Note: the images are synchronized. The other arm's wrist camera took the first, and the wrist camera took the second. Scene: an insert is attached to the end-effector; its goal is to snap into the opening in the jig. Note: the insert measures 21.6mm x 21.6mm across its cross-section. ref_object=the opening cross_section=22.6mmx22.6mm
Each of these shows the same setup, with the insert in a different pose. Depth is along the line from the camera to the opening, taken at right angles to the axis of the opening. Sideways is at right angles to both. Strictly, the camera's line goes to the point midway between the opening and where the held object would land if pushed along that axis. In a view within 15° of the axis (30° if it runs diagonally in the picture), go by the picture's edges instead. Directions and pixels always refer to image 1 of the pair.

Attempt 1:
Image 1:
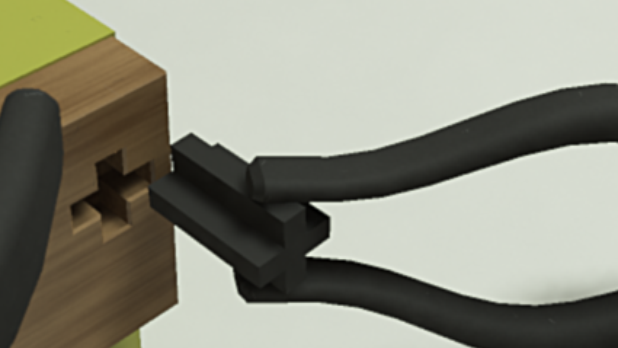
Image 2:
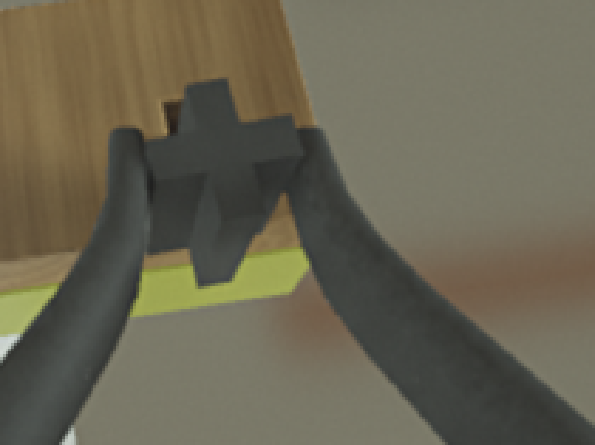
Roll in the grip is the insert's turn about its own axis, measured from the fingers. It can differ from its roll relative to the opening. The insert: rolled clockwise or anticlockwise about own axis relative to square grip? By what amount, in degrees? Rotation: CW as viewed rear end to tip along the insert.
12 degrees anticlockwise
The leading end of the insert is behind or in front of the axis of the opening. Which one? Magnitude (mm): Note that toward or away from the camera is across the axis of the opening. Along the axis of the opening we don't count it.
11.6 mm behind
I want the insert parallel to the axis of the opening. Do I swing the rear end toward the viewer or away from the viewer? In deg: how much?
0 degrees
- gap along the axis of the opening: 3.5 mm

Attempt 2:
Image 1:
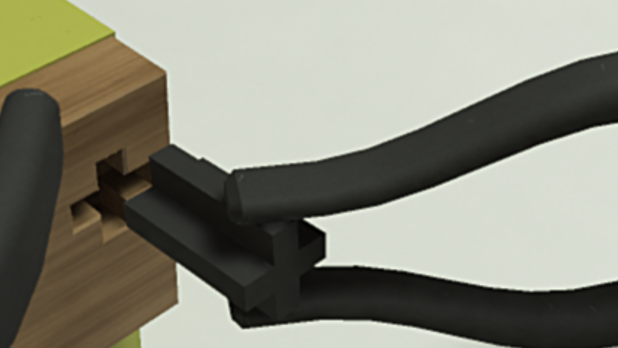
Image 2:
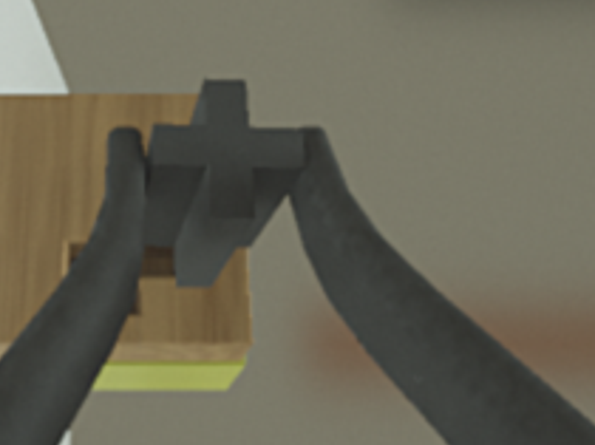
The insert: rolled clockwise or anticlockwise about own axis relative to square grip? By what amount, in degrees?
0 degrees
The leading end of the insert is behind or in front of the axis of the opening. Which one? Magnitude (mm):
10.5 mm in front
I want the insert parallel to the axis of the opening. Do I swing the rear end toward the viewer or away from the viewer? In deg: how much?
4 degrees away
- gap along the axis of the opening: 18.6 mm

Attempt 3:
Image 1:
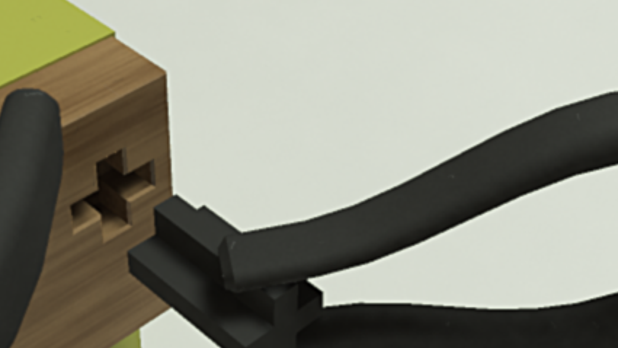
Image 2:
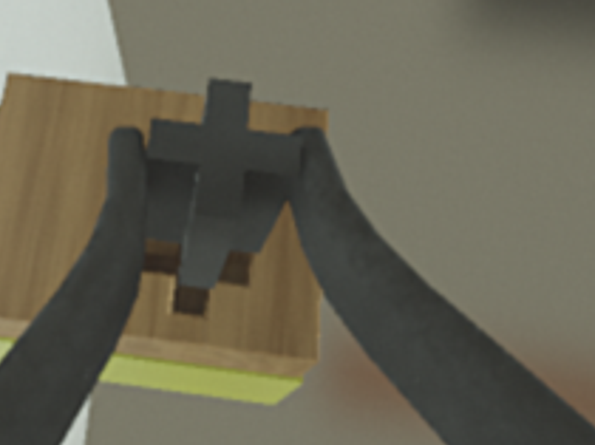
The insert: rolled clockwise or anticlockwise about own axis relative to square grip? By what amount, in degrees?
8 degrees clockwise
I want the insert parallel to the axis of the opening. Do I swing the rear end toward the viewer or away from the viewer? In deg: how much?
0 degrees
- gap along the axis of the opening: 18.8 mm

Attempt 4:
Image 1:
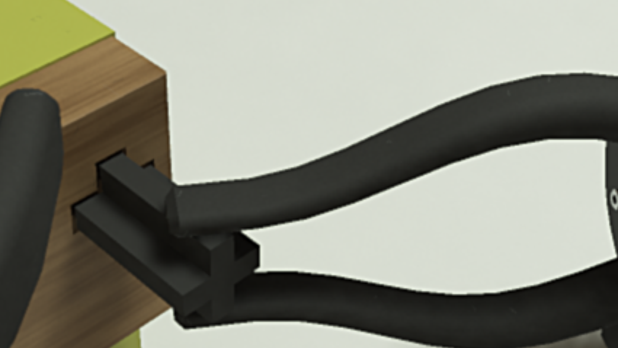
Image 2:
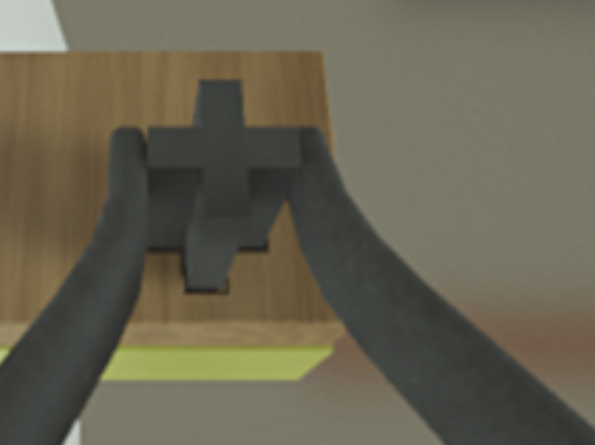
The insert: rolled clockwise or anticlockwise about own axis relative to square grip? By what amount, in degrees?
0 degrees
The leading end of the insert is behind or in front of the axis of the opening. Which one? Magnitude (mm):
0.0 mm
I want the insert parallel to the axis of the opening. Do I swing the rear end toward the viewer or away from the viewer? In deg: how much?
0 degrees
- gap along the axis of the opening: 0.1 mm
